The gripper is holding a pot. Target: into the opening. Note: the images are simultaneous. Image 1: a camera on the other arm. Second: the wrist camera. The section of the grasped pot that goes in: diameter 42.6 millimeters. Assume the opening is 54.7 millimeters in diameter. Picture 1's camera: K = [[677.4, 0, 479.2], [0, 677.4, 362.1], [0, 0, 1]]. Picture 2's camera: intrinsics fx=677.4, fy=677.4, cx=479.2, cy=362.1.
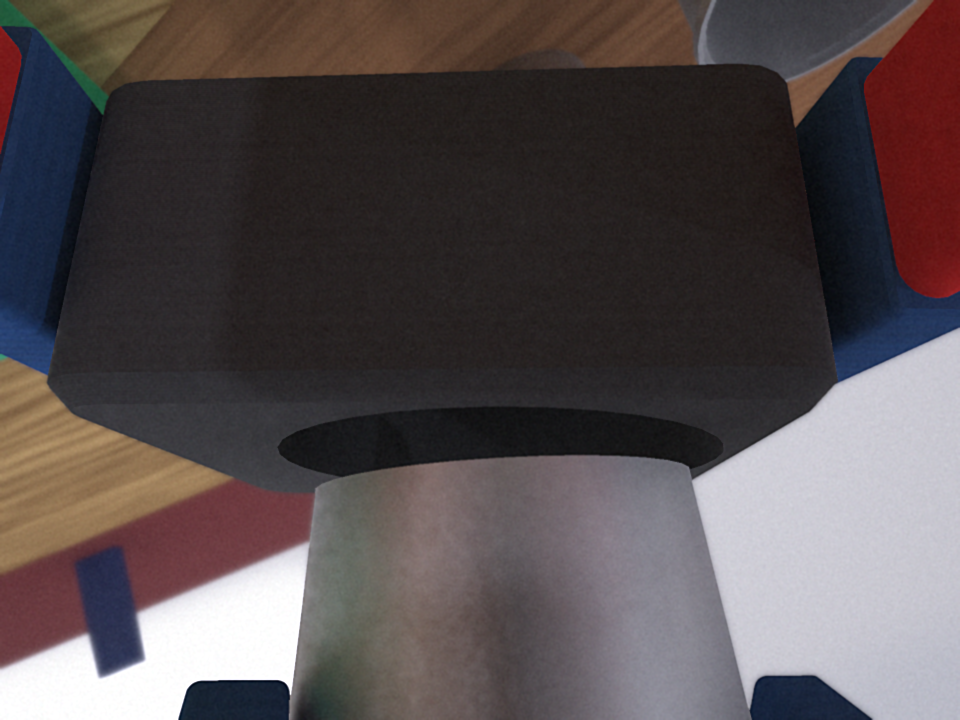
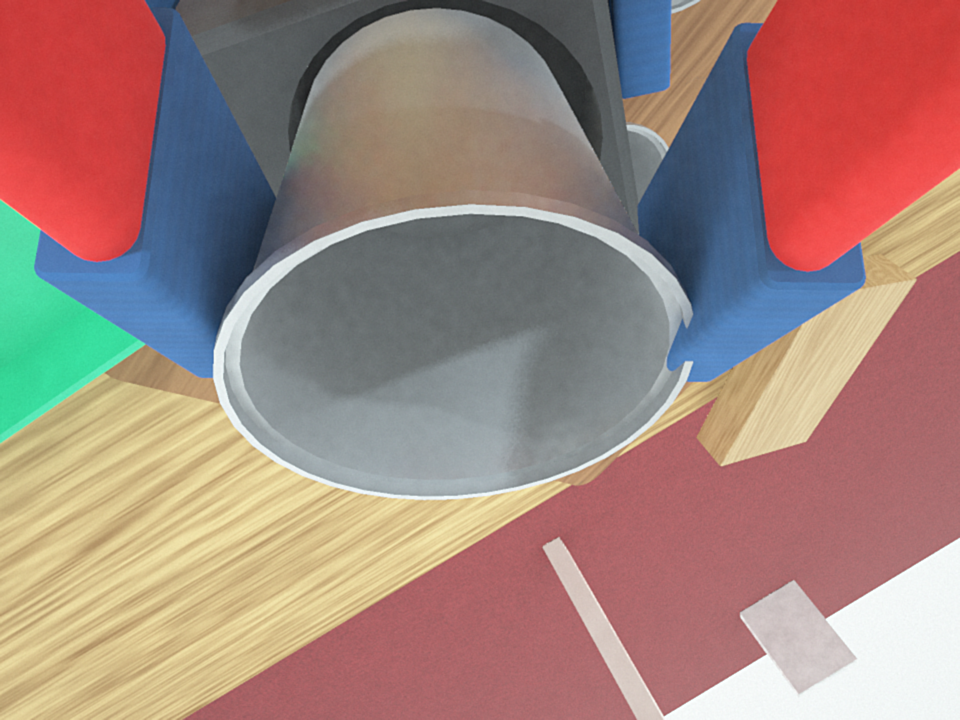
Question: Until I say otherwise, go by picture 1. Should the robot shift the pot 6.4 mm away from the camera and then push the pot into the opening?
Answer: No. Swing the pot's rear end 3° left, pivoting on its leading end. Then make that move, and slide it straight in.
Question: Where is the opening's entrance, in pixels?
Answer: [499, 460]
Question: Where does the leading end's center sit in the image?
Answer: [501, 485]
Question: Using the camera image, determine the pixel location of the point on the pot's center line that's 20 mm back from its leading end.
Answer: [512, 670]
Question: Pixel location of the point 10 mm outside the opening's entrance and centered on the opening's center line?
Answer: [499, 540]
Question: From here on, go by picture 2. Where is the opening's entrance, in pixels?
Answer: [447, 158]
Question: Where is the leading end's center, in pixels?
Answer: [436, 140]
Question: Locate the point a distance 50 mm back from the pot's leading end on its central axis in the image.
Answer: [460, 382]
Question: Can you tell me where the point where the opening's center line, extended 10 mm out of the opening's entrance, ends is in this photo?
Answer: [447, 193]
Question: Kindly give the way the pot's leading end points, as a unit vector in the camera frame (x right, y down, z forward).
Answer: [-0.10, -0.79, 0.61]
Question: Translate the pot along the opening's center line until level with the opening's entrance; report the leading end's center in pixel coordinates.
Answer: [436, 126]
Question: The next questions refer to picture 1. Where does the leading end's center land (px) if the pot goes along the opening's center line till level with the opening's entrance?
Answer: [501, 450]
